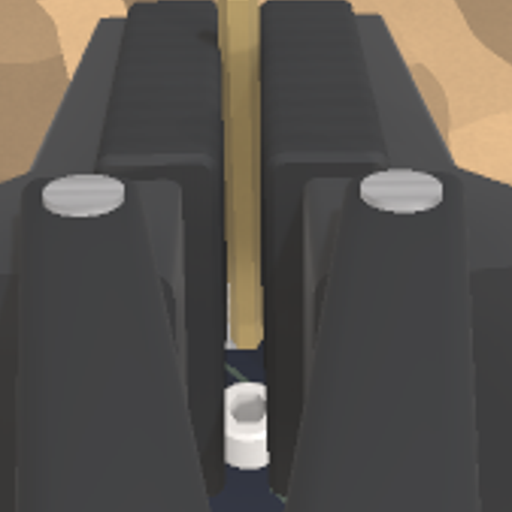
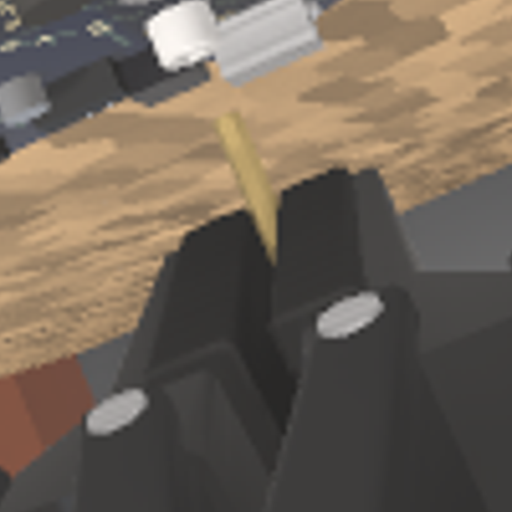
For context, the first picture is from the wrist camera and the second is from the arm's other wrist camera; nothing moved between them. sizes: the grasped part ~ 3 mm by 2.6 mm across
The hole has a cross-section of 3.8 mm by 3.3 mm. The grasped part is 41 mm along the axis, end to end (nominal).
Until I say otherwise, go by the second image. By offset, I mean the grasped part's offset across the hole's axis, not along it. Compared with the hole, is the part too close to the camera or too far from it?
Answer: Too far
